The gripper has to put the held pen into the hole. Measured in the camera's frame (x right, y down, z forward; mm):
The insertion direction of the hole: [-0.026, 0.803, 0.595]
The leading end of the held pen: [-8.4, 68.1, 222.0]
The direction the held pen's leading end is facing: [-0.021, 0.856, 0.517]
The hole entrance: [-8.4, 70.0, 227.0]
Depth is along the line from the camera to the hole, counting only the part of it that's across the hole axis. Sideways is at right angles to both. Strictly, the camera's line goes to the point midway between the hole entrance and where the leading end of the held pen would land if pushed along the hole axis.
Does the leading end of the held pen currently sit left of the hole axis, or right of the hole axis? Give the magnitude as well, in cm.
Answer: Left, 0.03 cm
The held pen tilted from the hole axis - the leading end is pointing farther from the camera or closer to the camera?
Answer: Closer
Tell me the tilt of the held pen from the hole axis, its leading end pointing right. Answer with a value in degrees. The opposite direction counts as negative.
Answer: 0
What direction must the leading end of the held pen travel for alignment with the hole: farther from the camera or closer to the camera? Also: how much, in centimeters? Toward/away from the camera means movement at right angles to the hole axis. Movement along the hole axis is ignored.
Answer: Farther, 0.29 cm
